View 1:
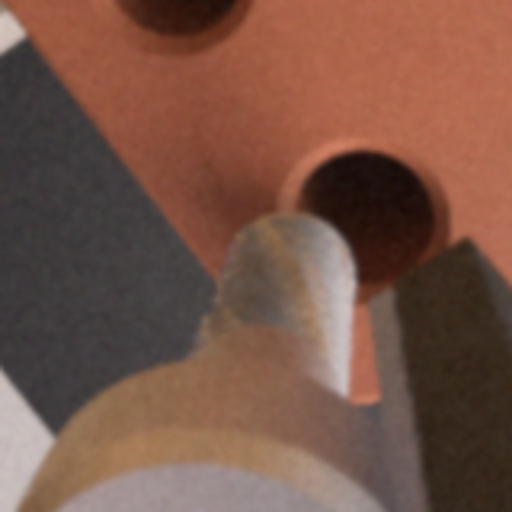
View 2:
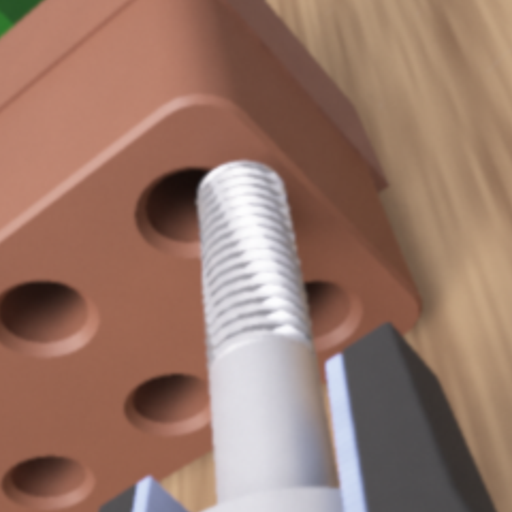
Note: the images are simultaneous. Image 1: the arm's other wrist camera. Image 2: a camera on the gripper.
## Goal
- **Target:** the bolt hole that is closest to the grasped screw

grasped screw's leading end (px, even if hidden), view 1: [290, 272]
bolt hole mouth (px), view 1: [362, 222]
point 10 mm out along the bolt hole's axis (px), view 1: [357, 249]
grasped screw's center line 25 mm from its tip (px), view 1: [273, 347]
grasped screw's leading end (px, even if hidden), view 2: [241, 194]
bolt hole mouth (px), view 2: [193, 213]
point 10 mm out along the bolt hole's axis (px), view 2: [198, 249]
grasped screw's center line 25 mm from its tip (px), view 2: [254, 297]
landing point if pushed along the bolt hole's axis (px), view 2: [239, 184]
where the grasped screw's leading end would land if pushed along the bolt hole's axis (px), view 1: [292, 264]

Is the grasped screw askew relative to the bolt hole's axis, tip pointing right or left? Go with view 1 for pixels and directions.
left

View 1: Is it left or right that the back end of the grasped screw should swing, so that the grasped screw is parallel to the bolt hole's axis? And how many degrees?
2° left

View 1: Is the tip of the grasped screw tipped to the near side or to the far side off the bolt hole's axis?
far side

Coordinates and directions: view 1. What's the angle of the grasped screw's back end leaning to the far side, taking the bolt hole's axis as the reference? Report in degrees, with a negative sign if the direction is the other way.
-3

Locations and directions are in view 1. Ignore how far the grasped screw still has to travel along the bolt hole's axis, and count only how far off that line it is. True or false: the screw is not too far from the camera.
False

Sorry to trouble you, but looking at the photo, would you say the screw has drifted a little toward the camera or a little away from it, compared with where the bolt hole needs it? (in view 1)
away

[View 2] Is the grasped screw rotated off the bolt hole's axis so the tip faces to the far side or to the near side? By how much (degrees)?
2° to the near side

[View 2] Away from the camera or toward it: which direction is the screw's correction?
Away from the camera.

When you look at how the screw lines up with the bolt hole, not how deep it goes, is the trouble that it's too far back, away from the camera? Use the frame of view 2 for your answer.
No
